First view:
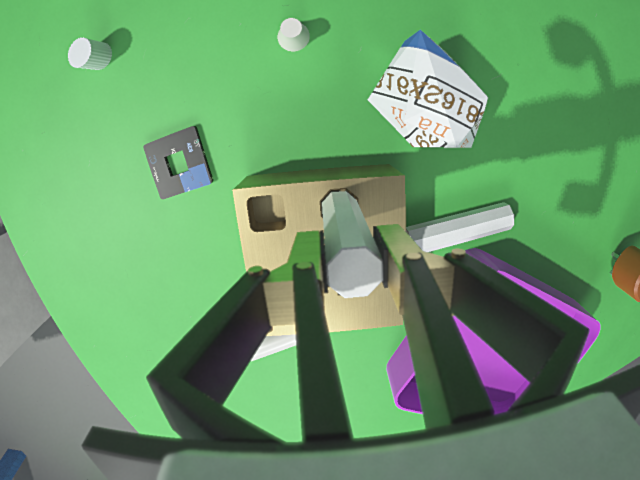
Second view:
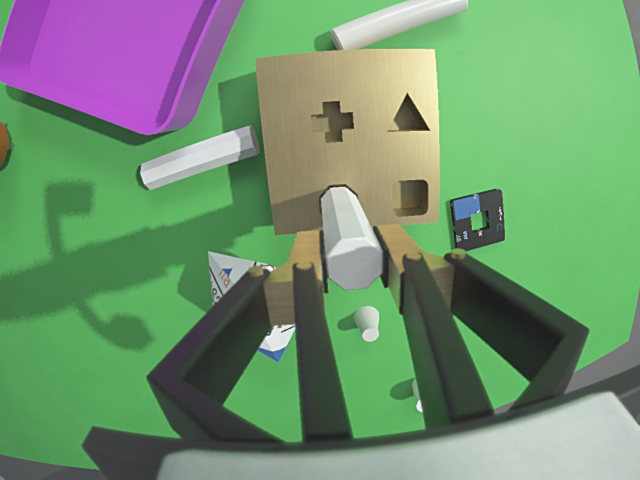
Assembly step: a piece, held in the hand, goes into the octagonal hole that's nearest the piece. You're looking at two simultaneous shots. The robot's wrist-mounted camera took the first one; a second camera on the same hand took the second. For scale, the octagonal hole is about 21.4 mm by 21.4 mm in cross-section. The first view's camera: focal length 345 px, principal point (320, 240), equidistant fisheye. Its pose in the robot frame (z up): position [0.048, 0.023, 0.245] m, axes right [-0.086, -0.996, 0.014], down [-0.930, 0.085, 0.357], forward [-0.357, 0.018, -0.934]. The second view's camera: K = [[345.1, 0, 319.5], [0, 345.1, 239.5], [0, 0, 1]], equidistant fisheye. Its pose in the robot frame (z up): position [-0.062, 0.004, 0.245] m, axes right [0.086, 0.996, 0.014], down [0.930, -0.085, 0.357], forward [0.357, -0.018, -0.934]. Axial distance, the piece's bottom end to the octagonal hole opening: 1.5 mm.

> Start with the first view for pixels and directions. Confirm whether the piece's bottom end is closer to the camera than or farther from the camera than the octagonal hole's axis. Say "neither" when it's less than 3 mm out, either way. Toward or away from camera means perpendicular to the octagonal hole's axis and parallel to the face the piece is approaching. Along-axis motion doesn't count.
neither
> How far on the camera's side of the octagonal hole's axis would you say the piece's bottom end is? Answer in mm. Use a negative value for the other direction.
-0.1
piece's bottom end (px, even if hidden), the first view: (339, 208)
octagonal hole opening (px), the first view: (339, 207)
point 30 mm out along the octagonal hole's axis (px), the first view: (343, 222)
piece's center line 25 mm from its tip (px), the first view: (342, 221)
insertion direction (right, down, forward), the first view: [-0.01, -0.36, 0.93]
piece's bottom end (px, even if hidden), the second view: (338, 203)
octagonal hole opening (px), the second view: (338, 203)
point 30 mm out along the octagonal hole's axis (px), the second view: (342, 218)
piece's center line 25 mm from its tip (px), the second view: (342, 216)
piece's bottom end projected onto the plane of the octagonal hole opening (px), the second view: (338, 203)
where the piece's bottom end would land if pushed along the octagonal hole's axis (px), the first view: (339, 207)
